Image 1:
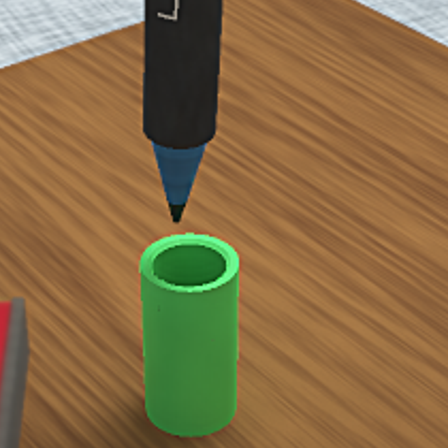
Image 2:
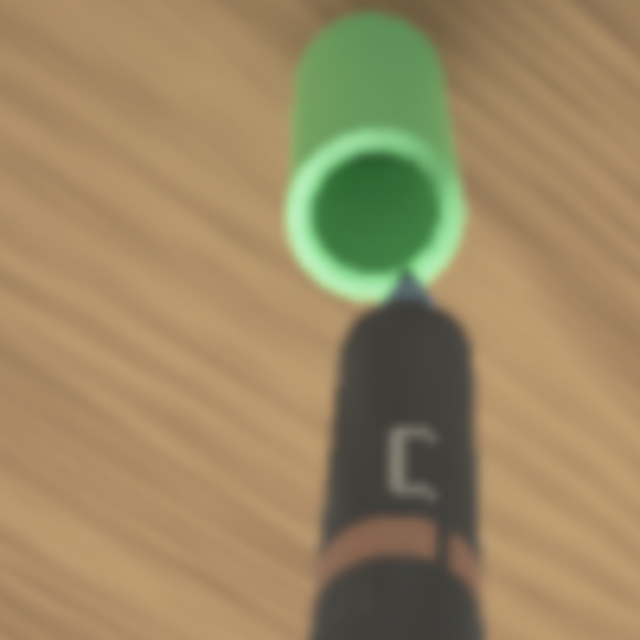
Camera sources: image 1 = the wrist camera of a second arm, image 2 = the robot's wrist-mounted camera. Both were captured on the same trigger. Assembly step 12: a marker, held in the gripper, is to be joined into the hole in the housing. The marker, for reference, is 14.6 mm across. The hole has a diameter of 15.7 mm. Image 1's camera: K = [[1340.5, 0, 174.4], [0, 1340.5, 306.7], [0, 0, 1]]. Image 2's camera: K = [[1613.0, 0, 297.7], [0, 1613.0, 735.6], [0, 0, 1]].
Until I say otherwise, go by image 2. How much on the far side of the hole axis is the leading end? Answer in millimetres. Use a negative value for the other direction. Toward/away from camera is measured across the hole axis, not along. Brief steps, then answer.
Image 2: leading end at (408, 273), hole at (375, 217)
Image 1: leading end at (176, 220), hole at (189, 262)
Let g be the gap along the axis, d the offset away from image 2's camera, and s the offset to the right in image 2
s ≈ 3.4 mm
In image 2 it looks 6.5 mm out along the axis: 0.41 g + 0.91 d - 0.02 s = 6.5
In image 1 it looks 8.6 mm out along the axis: 0.81 g + 0.57 d + 0.11 s = 8.6
Solving: g = 7.4 mm, d = 3.9 mm
So: 3.9
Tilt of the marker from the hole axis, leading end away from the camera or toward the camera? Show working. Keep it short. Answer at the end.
If it were straight, the marker would be seen about 26° from end-on
It's seen about 24° from end-on
Its back end leans 26 - 24 = 2° toward the camera, so its leading end points away from the camera
So: Away
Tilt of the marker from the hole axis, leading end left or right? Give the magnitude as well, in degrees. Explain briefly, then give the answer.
Leading end at (408, 273)
50 mm back along its center line: (401, 495)
If it were straight, that would be at (429, 514)
The difference has a component of 27.0 px left
At about 10.71 px/mm, that's 27.0 / 10.71 = 2.5 mm
Its back end leans asin(2.5 / 50) = 3° that way, so its leading end points right
So: Right, 3 degrees
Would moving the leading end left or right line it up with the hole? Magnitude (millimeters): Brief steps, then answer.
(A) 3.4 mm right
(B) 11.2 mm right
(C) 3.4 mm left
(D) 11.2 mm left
Leading end at (408, 273), hole at (375, 217)
Gap along the axis ≈ 7.5 mm
Pushed straight in, it lands at (406, 245)
Its miss has a component of 28.5 px right
Scale that way ≈ 8.37 px/mm
Offset = 28.5 / 8.37 = 3.4 mm
So: C
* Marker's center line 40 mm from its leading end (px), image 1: (182, 52)
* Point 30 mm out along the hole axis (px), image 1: (188, 137)
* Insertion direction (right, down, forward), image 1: [0.02, 0.79, 0.61]
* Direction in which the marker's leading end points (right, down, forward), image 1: [-0.03, 0.76, 0.65]
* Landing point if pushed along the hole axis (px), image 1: (176, 250)
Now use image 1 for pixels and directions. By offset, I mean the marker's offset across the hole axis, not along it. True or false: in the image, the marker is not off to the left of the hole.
False
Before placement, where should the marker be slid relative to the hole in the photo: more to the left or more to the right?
It should be slid more to the right.
